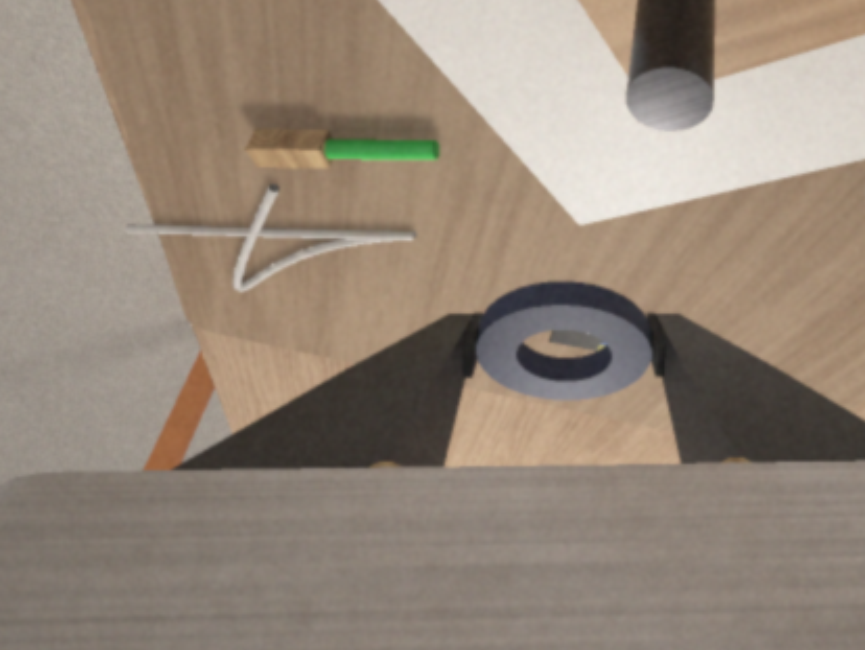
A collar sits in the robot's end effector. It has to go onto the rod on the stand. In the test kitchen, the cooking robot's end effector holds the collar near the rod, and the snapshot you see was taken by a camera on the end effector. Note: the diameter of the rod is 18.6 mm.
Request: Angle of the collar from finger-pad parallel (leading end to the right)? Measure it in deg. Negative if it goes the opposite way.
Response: 2
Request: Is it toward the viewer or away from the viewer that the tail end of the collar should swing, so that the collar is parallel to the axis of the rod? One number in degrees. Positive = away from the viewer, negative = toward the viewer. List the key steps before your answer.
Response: If it were straight, the collar would be seen about 63° from end-on
It's seen about 56° from end-on
Its tail end leans 63 - 56 = 7° toward the viewer, so its leading end points away from the viewer
Answer: 7
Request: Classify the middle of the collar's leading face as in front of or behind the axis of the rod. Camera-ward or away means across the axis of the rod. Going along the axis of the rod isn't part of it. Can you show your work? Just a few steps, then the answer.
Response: Leading end at (565, 332), rod at (669, 101)
Gap along the axis ≈ 42.7 mm
Pushed straight on, it lands at (589, 171)
Its miss has a component of 78.5 px away from the viewer
Scale that way ≈ 2.99 px/mm
Offset = 78.5 / 2.99 = 26.3 mm
Answer: Behind
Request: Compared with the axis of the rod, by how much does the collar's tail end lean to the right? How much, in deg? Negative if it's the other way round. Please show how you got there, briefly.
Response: Leading end at (565, 332)
10 mm back along its center line: (563, 375)
If it were straight, that would be at (558, 378)
The difference has a component of 4.8 px to the right
At about 5.12 px/mm, that's 4.8 / 5.12 = 0.9 mm
Its tail end leans asin(0.9 / 10) = 5° that way, so its leading end points to the left
Answer: 5
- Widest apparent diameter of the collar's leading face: 170 px
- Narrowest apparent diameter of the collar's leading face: 96 px
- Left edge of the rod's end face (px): (625, 96)
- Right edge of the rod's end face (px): (713, 106)
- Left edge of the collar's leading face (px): (480, 329)
